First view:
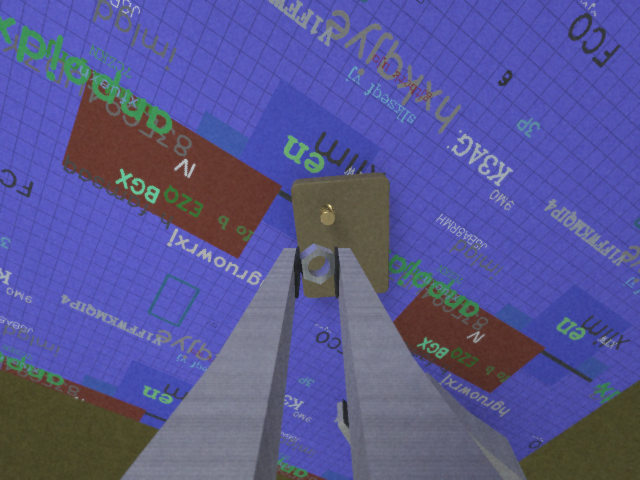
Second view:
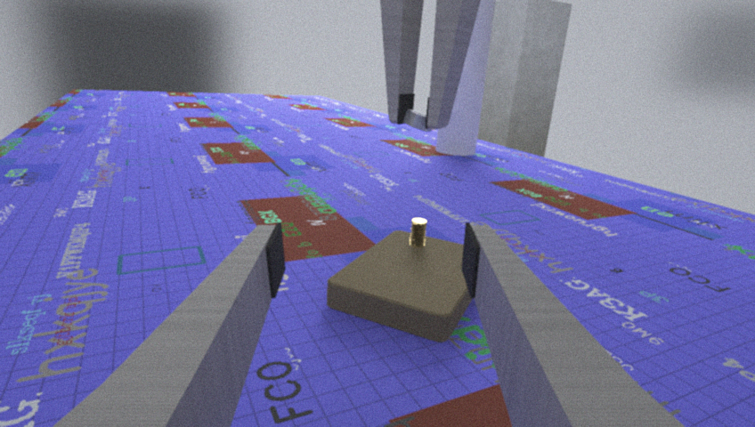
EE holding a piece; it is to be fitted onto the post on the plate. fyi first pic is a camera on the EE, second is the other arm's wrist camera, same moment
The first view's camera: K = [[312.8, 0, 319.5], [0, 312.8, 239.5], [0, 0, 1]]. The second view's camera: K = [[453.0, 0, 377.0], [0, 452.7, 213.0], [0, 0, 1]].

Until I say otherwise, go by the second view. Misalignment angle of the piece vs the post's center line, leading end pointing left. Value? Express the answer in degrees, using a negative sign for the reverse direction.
+15.2
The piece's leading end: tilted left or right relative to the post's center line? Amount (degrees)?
Left, 15.2°
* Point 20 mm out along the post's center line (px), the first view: (328, 233)
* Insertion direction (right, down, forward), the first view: [0.00, -0.41, 0.91]
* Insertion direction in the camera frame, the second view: [-0.06, 0.95, 0.32]
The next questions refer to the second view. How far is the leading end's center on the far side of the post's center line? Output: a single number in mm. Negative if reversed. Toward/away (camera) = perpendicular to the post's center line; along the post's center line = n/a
+2.3
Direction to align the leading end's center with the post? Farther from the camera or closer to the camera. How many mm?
Closer, 2.3 mm
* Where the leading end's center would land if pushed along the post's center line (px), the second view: (408, 218)
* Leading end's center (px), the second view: (416, 127)
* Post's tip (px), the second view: (419, 220)
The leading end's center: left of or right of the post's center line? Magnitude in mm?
Left, 5.6 mm
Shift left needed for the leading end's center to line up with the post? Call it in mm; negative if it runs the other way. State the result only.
-5.6
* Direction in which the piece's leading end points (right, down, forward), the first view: [-0.23, -0.28, 0.93]
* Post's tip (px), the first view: (327, 218)
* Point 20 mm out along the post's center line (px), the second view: (423, 182)
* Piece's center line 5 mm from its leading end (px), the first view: (318, 264)
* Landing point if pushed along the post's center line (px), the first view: (316, 219)
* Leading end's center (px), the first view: (315, 260)
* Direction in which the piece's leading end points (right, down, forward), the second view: [-0.32, 0.90, 0.30]
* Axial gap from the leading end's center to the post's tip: 46.5 mm
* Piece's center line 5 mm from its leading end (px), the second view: (420, 117)
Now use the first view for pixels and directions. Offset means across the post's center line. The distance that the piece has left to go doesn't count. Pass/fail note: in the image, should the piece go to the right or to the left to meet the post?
To the right
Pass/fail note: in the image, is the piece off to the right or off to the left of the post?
Off to the left
